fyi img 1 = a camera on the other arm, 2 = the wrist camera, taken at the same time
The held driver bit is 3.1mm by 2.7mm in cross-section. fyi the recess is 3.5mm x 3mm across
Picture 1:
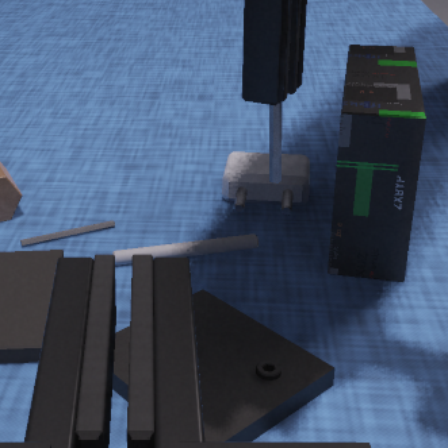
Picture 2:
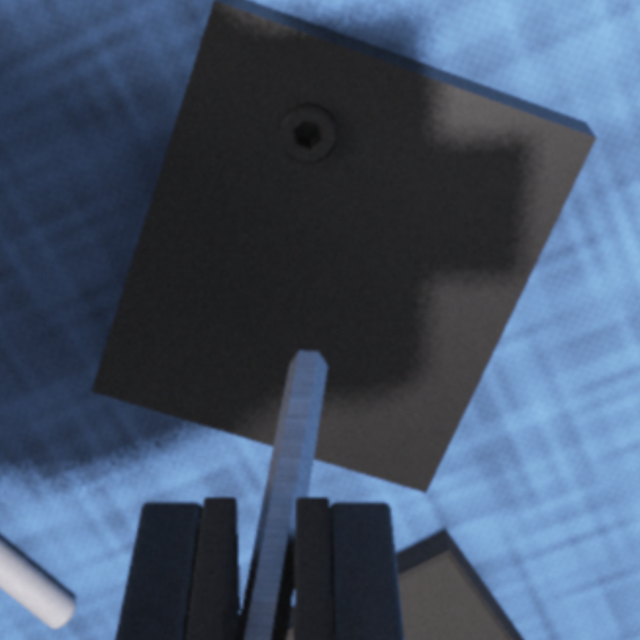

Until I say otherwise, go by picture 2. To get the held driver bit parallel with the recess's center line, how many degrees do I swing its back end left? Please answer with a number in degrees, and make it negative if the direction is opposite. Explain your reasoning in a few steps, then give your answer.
Tip at [308, 364]
30 mm back along its center line: [263, 622]
If it were straight, that would be at [309, 594]
The difference has a component of 46.5 px left
At about 16.45 px/mm, that's 46.5 / 16.45 = 2.8 mm
Its back end leans asin(2.8 / 30) = 5° that way, so its tip points right
=> -5
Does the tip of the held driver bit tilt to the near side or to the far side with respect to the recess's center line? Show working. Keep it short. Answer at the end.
If it were straight, the held driver bit would be seen about 28° from end-on
It's seen about 32° from end-on
Its back end leans 32 - 28 = 4° to the far side, so its tip points to the near side
=> near side
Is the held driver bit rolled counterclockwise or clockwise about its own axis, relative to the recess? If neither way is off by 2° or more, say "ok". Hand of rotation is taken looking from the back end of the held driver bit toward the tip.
counterclockwise
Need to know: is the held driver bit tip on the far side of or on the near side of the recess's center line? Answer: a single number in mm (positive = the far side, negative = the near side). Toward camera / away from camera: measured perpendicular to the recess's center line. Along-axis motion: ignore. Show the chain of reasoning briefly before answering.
Picture 2: tip at [308, 364], recess at [308, 136]
Picture 1: tip at [275, 181], recess at [268, 367]
Let g be the gap along the axis, d the offset away from picture 2's camera, and s the offset to the right in picture 2
s ≈ 0.0 mm
In picture 2 it looks 18.1 mm out along the axis: 0.3 g + 0.95 d = 18.1
In picture 1 it looks 45.7 mm out along the axis: 0.78 g + 0.22 d - 0.58 s = 45.7
Solving: g = 58.4 mm, d = 0.6 mm
=> 0.6
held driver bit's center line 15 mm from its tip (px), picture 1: [275, 123]
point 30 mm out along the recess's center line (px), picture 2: [308, 228]
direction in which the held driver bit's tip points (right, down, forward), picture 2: [0.09, -0.54, 0.83]
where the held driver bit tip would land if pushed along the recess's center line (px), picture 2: [308, 141]
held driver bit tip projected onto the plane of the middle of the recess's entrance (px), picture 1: [266, 366]
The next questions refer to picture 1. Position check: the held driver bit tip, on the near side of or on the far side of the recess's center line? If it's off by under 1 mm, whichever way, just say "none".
none
